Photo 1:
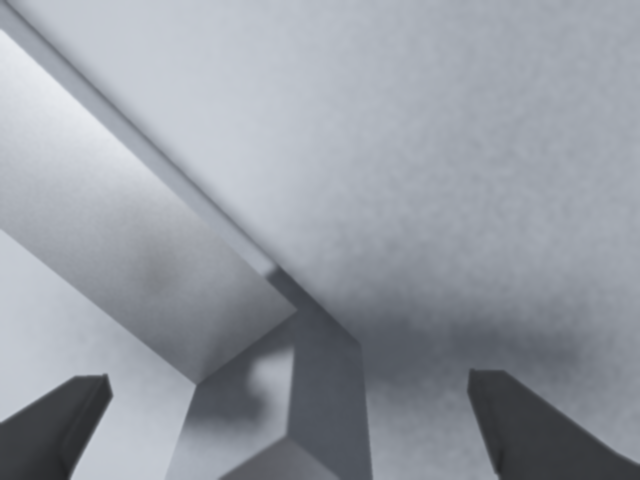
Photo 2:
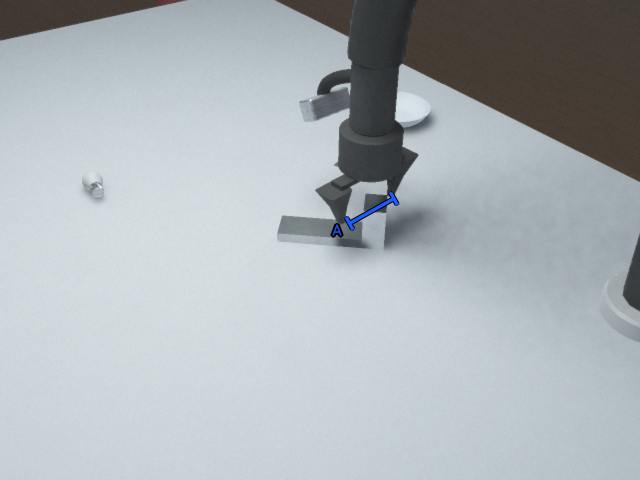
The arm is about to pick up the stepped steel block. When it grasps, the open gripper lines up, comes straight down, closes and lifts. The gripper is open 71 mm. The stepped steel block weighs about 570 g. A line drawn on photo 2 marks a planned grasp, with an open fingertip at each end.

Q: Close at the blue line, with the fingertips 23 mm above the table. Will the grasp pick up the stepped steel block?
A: No.
